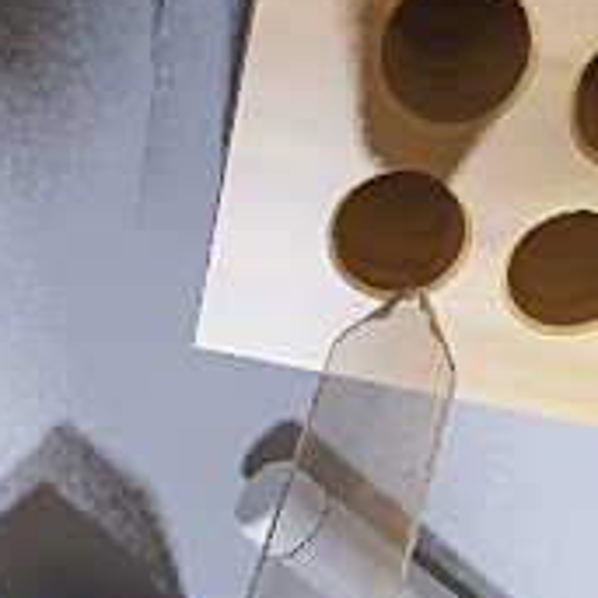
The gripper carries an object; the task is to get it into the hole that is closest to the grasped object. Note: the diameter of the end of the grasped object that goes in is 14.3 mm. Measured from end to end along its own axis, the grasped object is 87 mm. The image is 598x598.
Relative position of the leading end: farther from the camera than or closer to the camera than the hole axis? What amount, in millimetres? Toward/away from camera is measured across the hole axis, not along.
1.4 mm farther

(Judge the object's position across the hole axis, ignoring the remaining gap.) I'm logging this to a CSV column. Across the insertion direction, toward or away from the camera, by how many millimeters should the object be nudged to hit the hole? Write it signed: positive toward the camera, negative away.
1.4

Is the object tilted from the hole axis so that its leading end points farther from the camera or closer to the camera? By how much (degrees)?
2 degrees closer

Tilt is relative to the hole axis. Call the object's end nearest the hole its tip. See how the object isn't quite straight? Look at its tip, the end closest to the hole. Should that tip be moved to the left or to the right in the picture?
Left

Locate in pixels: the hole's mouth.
x=398, y=237

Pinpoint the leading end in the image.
x=413, y=299

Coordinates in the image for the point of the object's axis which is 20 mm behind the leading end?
x=377, y=418

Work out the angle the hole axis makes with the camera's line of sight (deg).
32

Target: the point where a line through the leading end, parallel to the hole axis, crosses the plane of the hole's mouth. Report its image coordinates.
x=414, y=248
